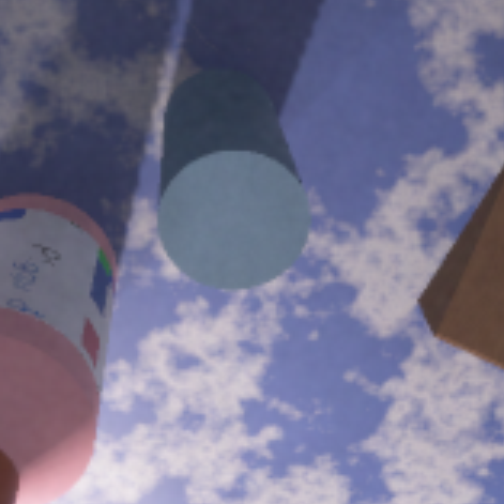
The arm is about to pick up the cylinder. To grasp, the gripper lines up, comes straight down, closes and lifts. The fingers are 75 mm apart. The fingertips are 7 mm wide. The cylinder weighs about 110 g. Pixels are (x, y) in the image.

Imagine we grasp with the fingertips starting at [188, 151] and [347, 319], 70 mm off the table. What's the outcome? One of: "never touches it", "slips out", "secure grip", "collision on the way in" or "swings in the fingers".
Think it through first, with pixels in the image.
Way in: a finger hits the cylinder at [177, 185].
Answer: collision on the way in
